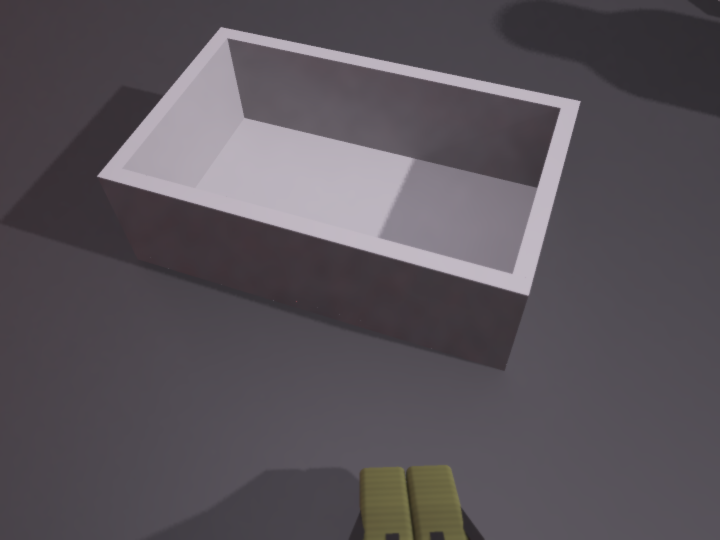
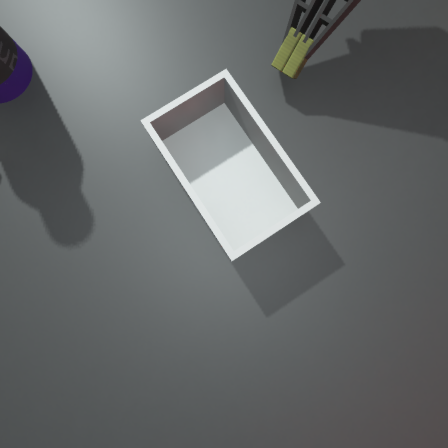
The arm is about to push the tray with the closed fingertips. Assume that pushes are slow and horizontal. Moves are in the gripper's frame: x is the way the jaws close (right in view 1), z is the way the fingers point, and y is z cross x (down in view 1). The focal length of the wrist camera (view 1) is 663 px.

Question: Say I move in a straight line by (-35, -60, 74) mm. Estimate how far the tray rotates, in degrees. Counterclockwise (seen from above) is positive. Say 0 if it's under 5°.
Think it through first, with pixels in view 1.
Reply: The push goes from (406, 512) to (254, 162).
In view 1, it goes mostly up.
The center of mass is at (350, 193). Projected to the push's height, it's at (350, 200).
The push's line passes left of the center of mass.
Pushing up, left of the center of mass, turns it clockwise.
Answer: -27
